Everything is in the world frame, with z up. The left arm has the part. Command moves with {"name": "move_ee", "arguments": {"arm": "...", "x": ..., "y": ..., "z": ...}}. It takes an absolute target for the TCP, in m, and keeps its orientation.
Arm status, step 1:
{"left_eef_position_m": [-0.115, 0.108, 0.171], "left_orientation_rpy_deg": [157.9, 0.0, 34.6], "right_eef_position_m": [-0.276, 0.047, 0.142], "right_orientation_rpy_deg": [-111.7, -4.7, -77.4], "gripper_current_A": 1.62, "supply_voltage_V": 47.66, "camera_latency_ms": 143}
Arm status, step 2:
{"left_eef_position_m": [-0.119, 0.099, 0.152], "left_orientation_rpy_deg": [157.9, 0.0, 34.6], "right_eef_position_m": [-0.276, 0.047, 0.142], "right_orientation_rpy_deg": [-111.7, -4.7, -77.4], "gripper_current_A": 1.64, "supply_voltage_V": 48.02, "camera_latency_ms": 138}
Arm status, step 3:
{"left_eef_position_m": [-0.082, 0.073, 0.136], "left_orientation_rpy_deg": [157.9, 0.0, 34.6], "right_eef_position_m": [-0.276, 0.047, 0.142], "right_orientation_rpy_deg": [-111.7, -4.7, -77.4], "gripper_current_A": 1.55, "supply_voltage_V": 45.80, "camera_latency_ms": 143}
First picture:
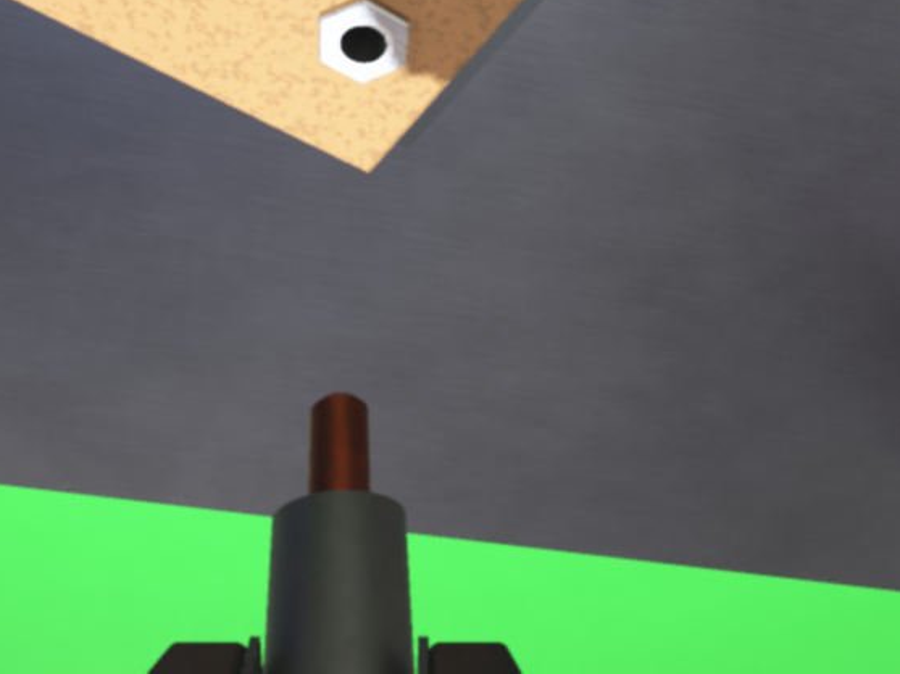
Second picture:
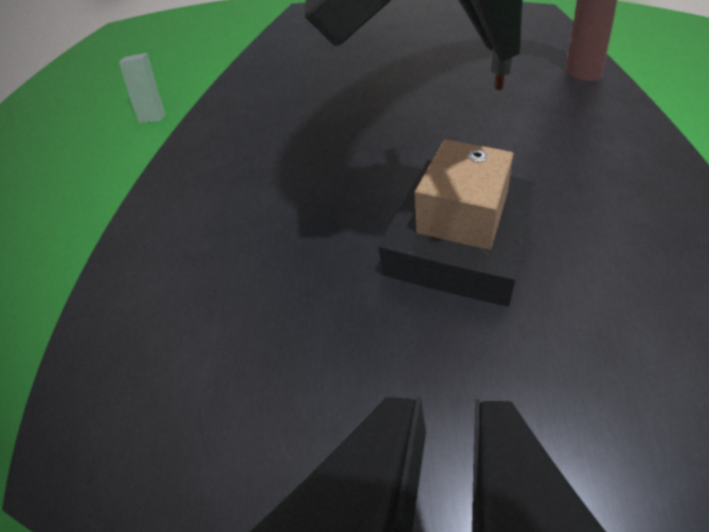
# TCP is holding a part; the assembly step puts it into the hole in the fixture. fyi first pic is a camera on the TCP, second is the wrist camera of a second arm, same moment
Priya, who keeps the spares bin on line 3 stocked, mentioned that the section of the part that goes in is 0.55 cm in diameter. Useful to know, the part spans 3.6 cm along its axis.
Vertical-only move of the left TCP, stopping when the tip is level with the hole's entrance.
{"name": "move_ee", "arguments": {"arm": "left", "x": -0.082, "y": 0.073, "z": 0.090}}
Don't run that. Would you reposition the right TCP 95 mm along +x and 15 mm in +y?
{"name": "move_ee", "arguments": {"arm": "right", "x": -0.181, "y": 0.062, "z": 0.142}}
